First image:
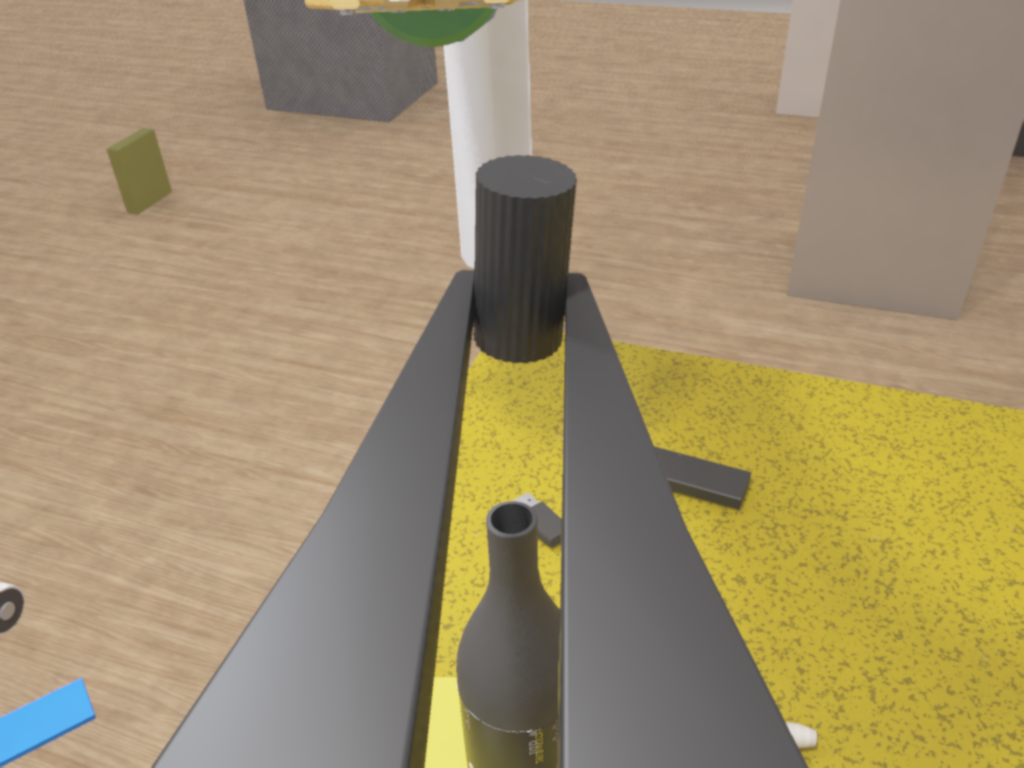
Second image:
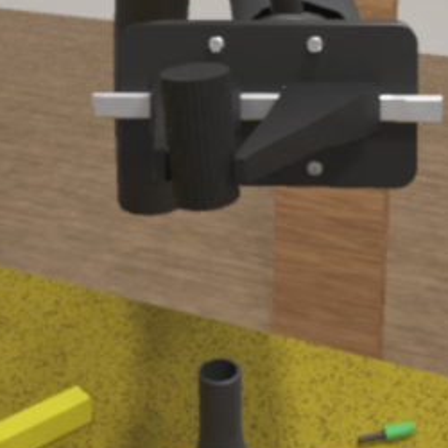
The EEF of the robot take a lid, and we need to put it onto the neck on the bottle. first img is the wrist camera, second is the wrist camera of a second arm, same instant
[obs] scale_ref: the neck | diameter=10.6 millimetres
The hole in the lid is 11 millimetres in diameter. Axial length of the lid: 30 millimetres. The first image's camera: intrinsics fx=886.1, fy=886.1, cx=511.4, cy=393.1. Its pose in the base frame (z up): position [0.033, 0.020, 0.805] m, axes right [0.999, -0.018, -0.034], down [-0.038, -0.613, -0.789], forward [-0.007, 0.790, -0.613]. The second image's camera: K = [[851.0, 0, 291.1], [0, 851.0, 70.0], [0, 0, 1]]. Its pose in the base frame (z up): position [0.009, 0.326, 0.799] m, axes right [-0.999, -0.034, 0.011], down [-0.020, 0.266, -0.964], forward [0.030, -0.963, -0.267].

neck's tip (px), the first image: [511, 518]
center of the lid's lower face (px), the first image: [517, 337]
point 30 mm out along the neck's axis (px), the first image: [505, 403]
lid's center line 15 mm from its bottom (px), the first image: [521, 261]
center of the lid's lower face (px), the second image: [206, 197]
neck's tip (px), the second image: [219, 370]
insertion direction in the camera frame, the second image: [-0.01, 0.96, 0.27]
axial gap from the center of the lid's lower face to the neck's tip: 4.49 cm
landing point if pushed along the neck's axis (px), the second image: [209, 369]
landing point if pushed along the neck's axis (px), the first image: [524, 519]
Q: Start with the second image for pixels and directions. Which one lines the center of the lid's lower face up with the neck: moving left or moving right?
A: right
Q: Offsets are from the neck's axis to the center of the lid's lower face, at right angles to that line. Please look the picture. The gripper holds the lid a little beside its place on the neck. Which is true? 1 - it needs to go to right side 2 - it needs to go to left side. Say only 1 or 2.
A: 1
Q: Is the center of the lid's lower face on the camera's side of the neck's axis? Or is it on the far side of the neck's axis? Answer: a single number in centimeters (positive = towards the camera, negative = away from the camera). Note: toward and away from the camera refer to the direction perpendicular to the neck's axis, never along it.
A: -0.08
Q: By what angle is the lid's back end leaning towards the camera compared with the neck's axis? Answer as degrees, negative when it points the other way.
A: -1
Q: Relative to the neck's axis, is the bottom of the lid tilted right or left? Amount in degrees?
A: 4° right
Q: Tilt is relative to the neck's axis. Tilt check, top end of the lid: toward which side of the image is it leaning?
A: Left
